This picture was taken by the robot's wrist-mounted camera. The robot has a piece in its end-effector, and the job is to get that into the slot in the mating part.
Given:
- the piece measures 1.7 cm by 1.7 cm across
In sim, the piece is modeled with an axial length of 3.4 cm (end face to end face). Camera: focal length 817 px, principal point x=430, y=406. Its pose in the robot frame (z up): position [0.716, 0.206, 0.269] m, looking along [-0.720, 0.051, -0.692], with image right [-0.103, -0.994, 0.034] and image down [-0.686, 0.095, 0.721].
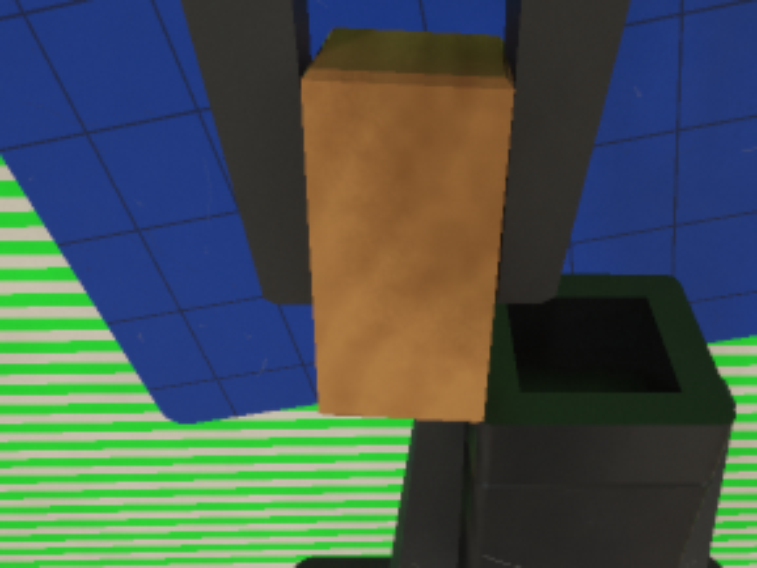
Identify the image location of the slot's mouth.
x=588, y=341
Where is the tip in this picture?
x=405, y=377
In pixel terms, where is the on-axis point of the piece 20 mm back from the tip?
x=409, y=207
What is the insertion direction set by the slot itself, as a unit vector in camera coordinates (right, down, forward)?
[-0.02, 0.73, 0.69]
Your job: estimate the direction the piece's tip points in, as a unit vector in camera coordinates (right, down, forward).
[-0.04, 0.81, 0.59]
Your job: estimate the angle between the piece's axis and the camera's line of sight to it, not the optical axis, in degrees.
56
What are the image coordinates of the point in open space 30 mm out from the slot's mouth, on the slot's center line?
x=635, y=96
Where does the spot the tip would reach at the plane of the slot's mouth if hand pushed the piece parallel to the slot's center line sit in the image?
x=405, y=385
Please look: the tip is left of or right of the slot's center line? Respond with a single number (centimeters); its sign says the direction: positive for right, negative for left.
-2.06
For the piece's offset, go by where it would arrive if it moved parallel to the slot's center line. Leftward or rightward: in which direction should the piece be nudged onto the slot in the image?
Rightward
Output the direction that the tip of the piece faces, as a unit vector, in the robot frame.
[-0.97, 0.14, 0.18]
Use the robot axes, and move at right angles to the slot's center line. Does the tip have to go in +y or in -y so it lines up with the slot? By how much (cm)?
2.19 cm -y
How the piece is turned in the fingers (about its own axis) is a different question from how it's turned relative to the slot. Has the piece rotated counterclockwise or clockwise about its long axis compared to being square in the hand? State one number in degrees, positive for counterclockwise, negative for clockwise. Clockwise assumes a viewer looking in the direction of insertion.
-3
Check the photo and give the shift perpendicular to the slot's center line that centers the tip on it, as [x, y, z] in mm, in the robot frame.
[-3.2, -21.9, -7.7]
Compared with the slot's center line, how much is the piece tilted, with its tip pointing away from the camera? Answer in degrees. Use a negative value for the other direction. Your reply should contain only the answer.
-7
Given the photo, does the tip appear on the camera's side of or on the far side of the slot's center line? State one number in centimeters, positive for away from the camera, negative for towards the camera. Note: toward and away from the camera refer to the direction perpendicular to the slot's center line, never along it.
-1.12
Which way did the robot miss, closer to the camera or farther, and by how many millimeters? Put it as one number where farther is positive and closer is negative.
-11.2 mm
